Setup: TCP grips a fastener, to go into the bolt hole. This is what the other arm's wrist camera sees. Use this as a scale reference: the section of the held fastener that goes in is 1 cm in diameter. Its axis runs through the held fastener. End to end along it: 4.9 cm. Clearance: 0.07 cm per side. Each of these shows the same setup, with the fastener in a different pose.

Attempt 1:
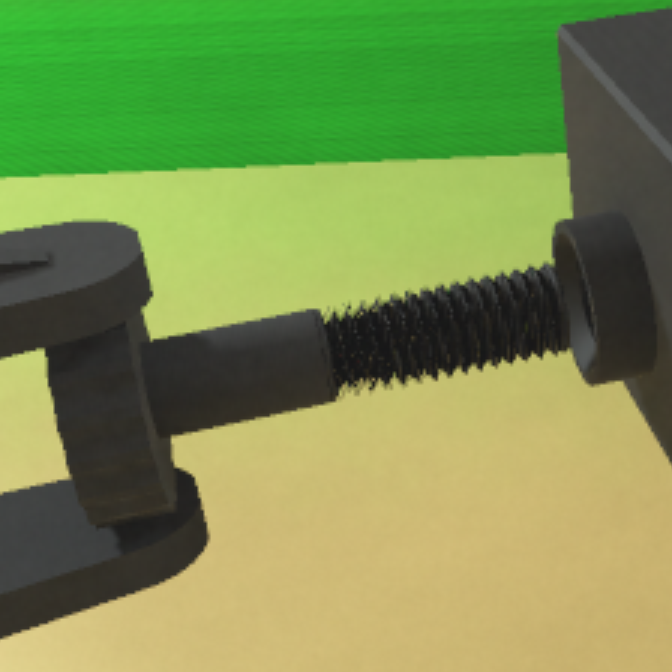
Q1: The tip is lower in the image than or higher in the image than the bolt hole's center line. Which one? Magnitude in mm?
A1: 0.0 mm
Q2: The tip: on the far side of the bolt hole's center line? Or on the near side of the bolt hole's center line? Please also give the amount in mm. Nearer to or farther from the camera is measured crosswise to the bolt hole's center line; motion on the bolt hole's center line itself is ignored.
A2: near side, 0.4 mm
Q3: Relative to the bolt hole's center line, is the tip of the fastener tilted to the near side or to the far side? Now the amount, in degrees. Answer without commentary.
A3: far side, 0.2 degrees
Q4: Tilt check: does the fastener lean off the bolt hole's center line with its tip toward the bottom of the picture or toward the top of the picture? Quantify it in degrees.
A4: up, 0.1 degrees
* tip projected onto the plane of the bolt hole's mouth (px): [575, 303]

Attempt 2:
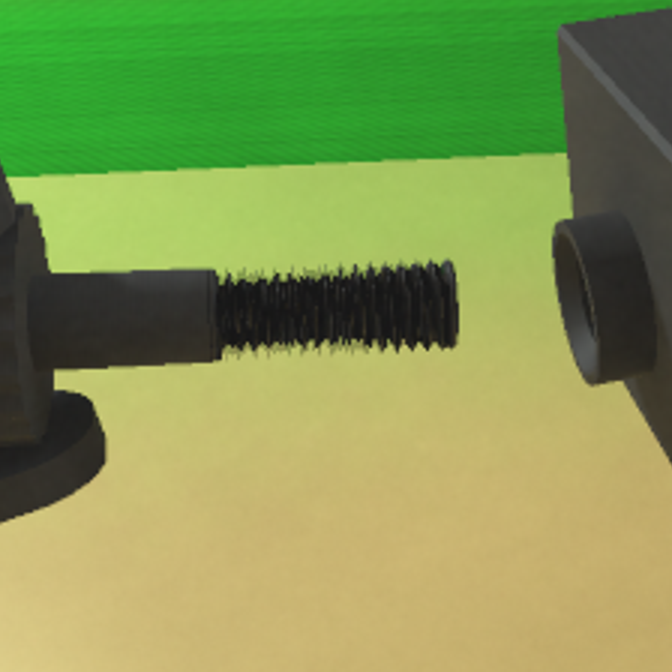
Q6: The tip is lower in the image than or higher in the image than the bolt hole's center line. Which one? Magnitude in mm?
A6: higher, 2.5 mm
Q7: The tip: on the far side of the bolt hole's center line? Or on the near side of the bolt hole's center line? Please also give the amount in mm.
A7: far side, 4.3 mm
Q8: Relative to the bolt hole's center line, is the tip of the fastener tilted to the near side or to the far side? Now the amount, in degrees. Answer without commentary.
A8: far side, 0.4 degrees
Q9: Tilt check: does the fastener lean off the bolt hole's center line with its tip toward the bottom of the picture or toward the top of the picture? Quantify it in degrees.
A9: down, 8.6 degrees
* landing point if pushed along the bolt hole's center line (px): [562, 282]

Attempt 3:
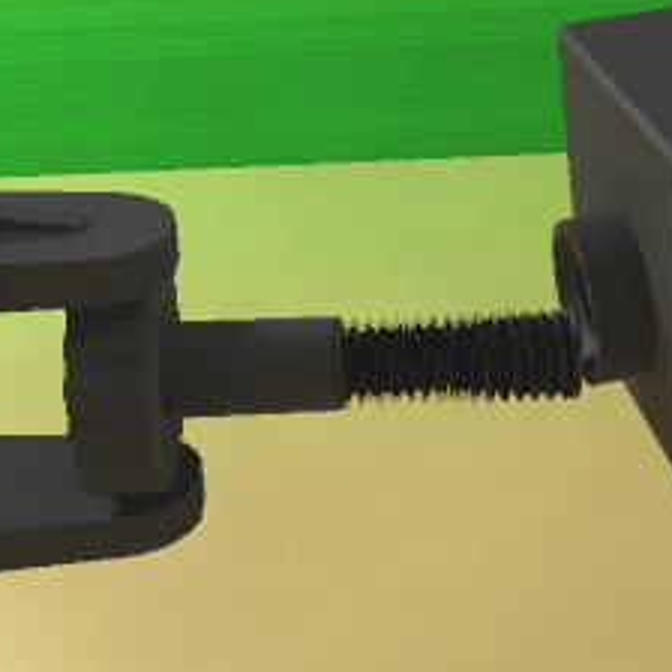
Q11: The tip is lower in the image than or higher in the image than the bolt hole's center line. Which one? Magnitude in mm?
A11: lower, 5.2 mm
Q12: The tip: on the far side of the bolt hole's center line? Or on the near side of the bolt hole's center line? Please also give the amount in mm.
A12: near side, 0.3 mm
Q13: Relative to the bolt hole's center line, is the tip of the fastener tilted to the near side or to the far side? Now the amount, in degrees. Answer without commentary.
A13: near side, 3.6 degrees
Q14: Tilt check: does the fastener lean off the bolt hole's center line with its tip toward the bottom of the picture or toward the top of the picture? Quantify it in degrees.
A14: down, 9.4 degrees
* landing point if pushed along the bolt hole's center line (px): [585, 351]

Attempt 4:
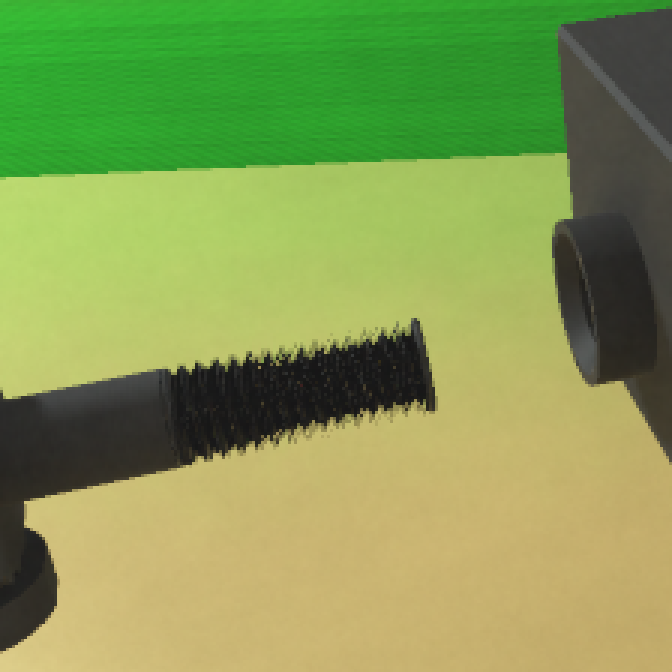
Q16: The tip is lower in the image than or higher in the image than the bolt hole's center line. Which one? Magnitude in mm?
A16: lower, 3.1 mm
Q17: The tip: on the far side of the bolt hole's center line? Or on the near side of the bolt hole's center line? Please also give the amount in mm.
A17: near side, 5.0 mm
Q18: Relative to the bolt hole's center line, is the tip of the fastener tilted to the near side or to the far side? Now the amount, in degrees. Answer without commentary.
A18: near side, 2.1 degrees
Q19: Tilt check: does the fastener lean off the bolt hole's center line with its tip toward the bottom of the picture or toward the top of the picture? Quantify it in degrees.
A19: up, 0.1 degrees
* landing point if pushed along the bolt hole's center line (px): [590, 330]

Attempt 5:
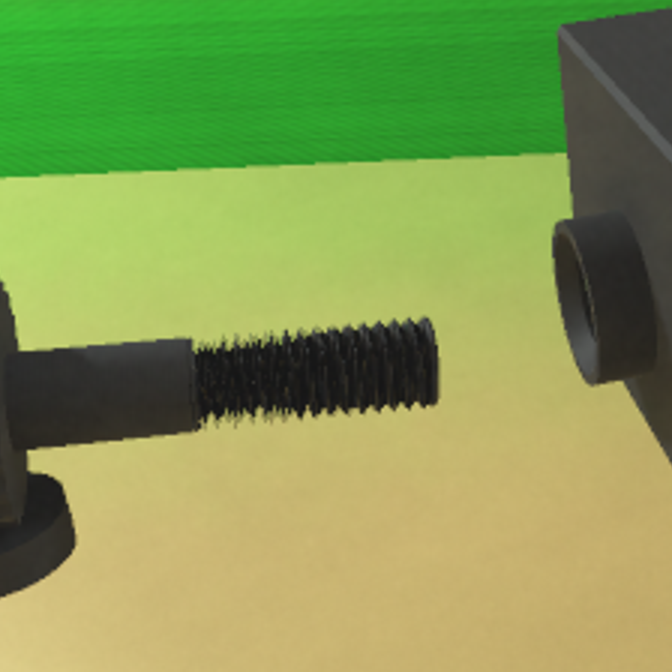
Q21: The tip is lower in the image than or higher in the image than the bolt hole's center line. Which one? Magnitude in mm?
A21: lower, 3.0 mm
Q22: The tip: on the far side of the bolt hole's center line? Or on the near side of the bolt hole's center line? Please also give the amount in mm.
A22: far side, 5.5 mm
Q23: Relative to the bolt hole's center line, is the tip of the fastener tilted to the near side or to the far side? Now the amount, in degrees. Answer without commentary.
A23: far side, 3.9 degrees
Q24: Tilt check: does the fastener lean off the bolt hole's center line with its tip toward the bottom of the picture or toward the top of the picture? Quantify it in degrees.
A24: down, 6.2 degrees
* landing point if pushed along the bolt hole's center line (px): [570, 332]

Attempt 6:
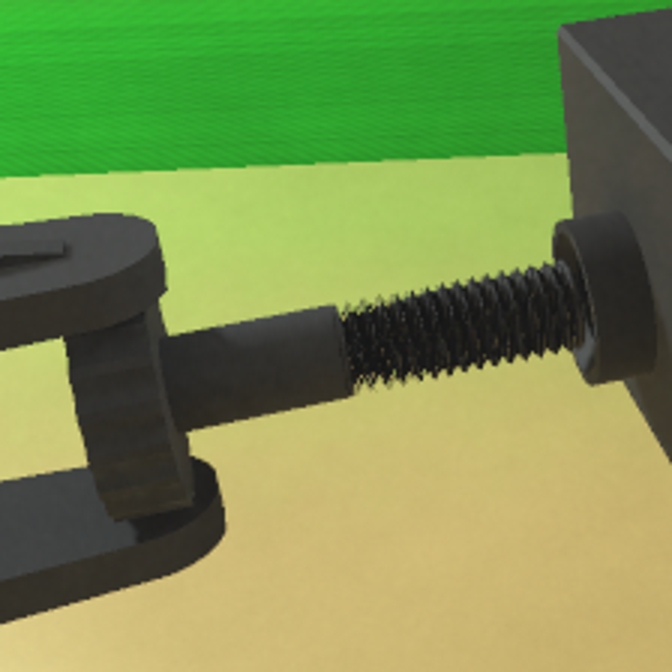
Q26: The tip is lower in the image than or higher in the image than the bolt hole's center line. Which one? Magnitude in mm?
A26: 0.0 mm
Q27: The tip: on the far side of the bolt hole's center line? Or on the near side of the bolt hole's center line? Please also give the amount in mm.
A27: 0.0 mm
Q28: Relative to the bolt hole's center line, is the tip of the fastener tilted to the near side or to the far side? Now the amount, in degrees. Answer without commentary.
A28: 0.0 degrees
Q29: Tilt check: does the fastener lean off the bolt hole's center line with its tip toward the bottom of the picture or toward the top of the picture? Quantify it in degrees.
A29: 0.0 degrees
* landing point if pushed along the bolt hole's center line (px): [574, 303]

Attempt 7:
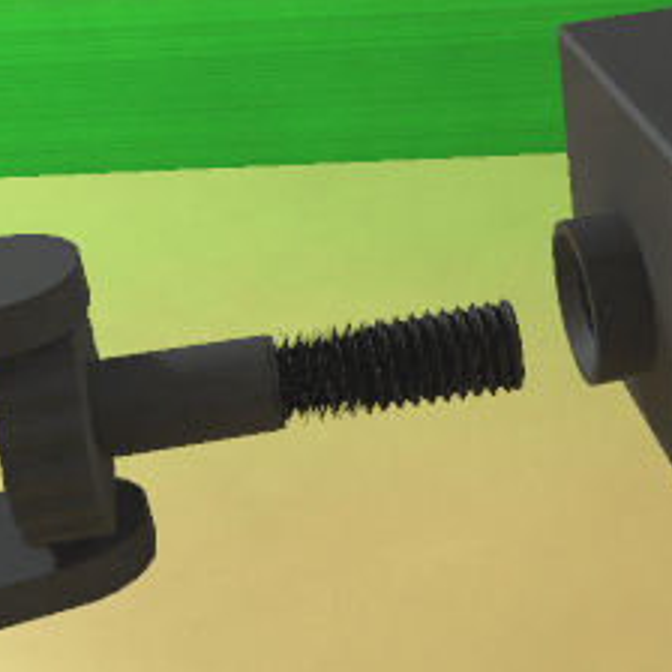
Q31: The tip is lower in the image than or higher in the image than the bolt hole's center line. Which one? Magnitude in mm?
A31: lower, 2.9 mm
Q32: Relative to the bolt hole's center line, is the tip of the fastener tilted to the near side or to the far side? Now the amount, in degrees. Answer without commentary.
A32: far side, 1.6 degrees
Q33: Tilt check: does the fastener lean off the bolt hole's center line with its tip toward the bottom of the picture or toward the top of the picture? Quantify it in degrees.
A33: down, 2.8 degrees
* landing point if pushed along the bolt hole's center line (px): [580, 330]

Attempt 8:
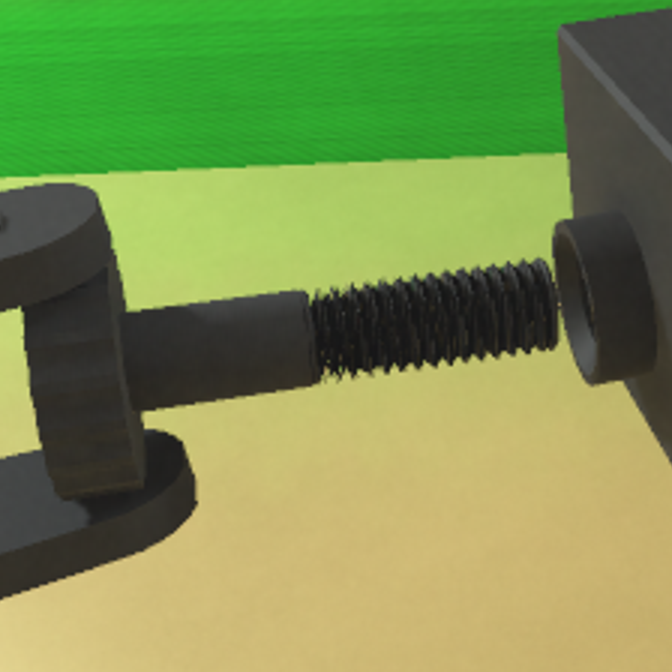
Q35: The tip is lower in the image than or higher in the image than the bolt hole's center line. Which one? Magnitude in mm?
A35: higher, 0.5 mm
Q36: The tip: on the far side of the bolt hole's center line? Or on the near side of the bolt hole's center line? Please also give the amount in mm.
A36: near side, 2.6 mm
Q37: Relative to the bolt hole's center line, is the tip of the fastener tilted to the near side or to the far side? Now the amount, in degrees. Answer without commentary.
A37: far side, 2.0 degrees
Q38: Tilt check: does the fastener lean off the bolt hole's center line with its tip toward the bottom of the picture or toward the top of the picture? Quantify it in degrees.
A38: down, 3.3 degrees
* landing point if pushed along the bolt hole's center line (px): [578, 297]
